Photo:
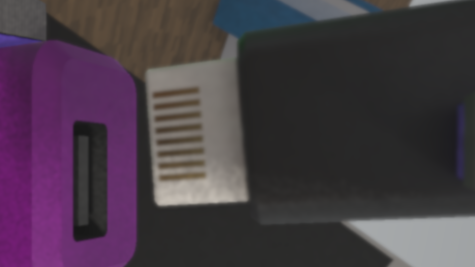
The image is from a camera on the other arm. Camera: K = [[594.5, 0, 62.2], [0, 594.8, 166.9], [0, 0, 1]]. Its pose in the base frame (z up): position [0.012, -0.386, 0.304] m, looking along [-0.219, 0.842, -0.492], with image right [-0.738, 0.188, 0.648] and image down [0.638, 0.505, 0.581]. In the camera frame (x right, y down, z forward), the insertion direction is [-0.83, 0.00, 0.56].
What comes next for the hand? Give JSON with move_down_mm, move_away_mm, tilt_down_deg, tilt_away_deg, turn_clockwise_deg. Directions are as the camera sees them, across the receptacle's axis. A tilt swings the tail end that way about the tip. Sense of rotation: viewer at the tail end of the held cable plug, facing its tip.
{"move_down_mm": 3.6, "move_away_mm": 3.4, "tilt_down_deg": 4, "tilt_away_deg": -12, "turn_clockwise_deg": 2}
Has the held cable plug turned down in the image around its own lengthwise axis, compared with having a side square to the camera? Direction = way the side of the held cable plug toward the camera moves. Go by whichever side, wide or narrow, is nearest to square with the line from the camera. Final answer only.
No
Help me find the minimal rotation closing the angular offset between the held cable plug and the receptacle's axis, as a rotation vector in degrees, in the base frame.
[5, 9, 7]
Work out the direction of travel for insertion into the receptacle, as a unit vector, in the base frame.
[0.49, 0.32, -0.81]
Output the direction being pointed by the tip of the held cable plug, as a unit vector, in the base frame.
[0.65, 0.18, -0.74]
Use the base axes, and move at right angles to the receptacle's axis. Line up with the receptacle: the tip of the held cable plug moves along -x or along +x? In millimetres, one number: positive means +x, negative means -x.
0
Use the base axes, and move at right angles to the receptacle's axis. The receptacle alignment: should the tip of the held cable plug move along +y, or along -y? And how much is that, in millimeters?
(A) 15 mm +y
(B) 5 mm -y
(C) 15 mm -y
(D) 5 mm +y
D
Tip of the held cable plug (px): (157, 138)
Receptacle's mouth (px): (90, 180)
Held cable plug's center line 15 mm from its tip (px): (366, 118)
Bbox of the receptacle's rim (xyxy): [72, 119, 107, 242]
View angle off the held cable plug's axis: 77°
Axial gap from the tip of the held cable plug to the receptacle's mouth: 8 mm
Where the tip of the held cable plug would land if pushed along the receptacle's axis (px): (70, 140)
